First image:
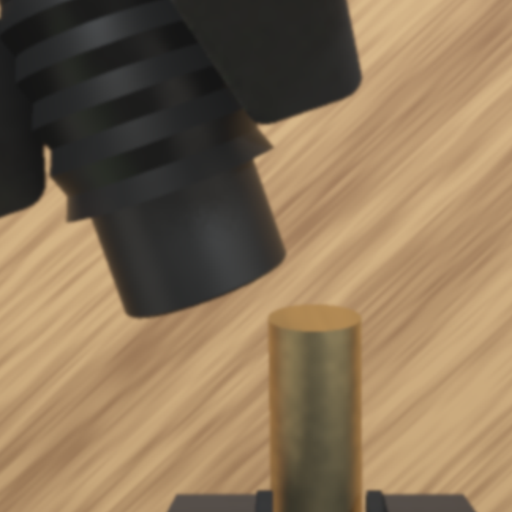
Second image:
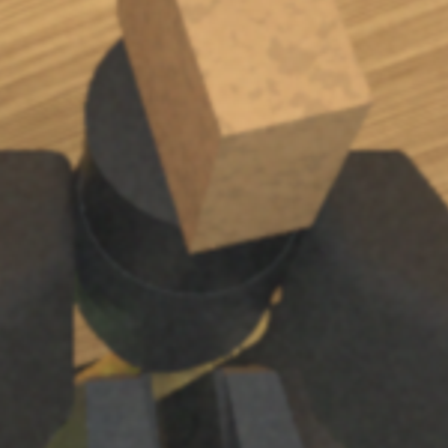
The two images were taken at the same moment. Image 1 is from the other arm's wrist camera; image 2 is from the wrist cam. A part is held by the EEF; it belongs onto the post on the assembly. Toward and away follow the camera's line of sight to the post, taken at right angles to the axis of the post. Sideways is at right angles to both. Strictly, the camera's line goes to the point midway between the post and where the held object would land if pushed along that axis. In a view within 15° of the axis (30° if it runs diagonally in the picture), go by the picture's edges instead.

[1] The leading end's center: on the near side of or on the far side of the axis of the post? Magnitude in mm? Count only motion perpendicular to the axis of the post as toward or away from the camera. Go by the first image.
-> Far side, 0.2 mm
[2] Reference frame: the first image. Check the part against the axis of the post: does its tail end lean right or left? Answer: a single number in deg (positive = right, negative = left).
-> -19
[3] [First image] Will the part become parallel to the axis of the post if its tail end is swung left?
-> No
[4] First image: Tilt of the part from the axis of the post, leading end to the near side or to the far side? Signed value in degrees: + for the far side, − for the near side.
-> -2
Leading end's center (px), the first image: (207, 284)
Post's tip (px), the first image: (314, 317)
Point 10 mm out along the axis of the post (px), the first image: (313, 203)
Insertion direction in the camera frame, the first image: [0.01, 1.00, 0.08]
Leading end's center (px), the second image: (162, 302)
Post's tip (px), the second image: (231, 308)
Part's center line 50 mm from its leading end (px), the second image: (226, 41)
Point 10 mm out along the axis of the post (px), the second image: (277, 277)
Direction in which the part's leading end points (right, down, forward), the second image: [0.04, 0.40, 0.92]
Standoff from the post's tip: 3.0 mm
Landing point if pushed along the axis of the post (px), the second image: (151, 311)
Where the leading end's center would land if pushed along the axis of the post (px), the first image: (208, 318)
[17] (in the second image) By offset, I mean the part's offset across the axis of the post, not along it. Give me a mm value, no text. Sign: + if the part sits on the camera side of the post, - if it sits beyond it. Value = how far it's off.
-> 8.0
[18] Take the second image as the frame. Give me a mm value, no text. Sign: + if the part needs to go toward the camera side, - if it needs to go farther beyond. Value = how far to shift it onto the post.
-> -8.0
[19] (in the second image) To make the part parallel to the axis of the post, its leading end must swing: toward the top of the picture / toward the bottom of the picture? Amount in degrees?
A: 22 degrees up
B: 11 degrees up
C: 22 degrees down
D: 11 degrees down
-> B
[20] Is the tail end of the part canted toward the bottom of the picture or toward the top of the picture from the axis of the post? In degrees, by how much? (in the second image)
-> Up, 11 degrees
